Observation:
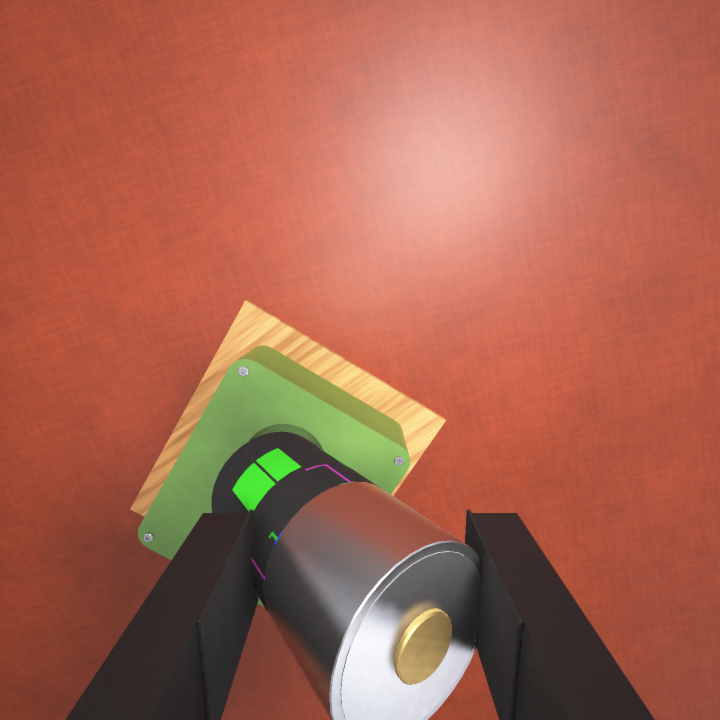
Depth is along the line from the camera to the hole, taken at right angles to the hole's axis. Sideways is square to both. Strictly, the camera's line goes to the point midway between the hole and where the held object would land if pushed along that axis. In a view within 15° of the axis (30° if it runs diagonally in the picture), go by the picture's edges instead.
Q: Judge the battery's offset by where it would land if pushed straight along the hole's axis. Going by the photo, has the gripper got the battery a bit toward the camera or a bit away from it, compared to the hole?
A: A bit toward the camera, 18.2 mm.
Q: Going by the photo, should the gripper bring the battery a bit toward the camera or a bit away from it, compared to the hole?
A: A bit away from the camera, 18.2 mm.
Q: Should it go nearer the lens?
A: No
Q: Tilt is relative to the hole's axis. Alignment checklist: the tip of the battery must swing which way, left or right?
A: right
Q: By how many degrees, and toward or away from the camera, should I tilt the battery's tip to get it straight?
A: 16 degrees, toward the camera.
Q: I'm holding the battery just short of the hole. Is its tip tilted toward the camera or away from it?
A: Away from the camera.
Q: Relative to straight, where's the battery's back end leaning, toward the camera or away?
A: It's leaning toward the camera.
